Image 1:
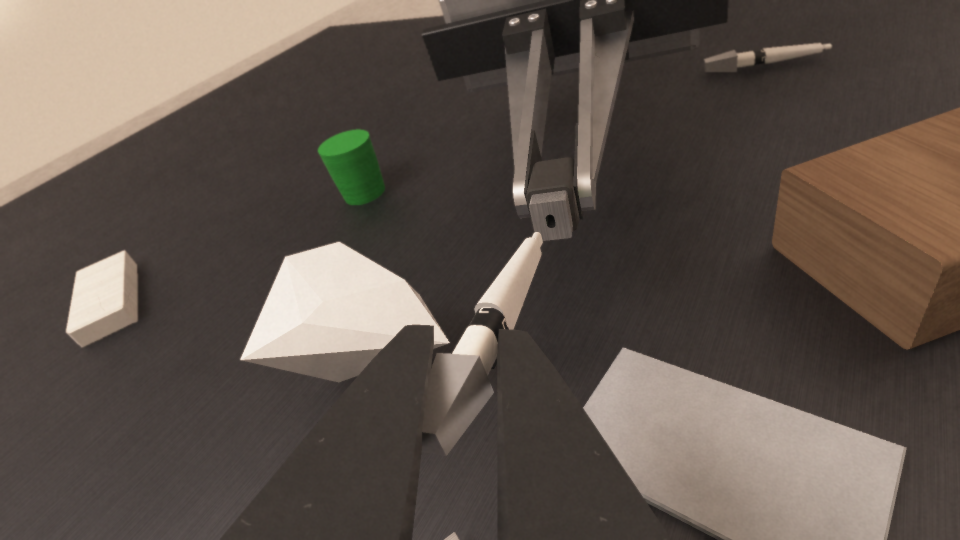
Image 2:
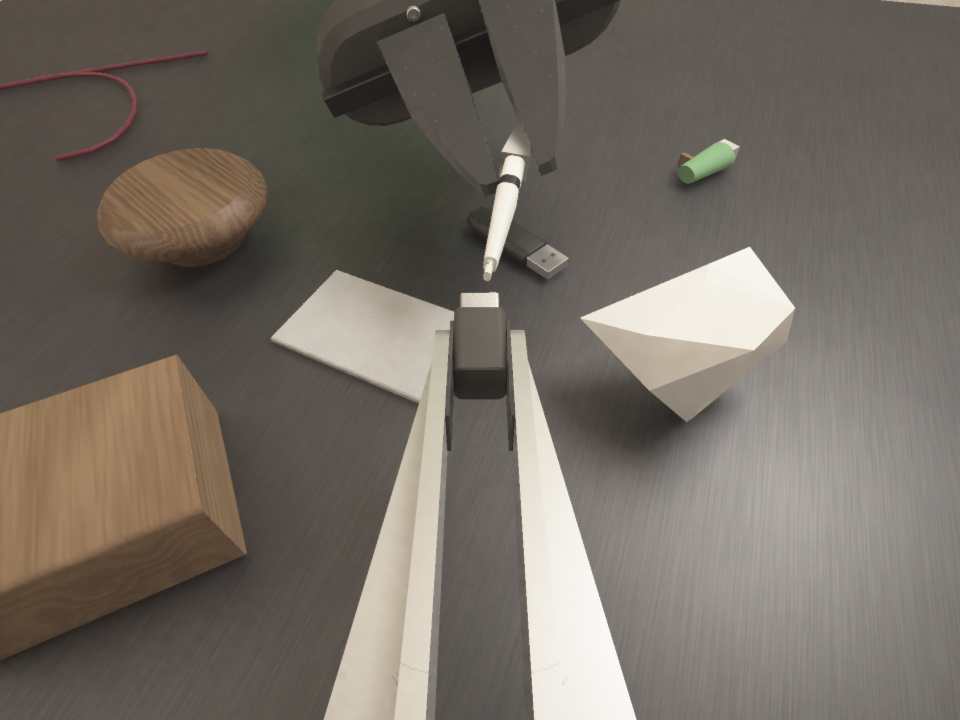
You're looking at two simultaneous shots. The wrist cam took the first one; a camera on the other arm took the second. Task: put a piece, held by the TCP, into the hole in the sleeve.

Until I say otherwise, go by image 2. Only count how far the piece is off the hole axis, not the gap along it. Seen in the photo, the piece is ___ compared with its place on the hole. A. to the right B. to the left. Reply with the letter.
A
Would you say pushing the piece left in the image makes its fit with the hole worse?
No
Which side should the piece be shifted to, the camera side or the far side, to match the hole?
The far side, 1 mm.
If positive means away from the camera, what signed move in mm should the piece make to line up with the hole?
+1 mm
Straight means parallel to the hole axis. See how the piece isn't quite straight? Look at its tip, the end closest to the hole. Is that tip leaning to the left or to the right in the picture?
Left
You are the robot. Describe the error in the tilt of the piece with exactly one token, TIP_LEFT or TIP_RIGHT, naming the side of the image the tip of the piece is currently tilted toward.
TIP_LEFT
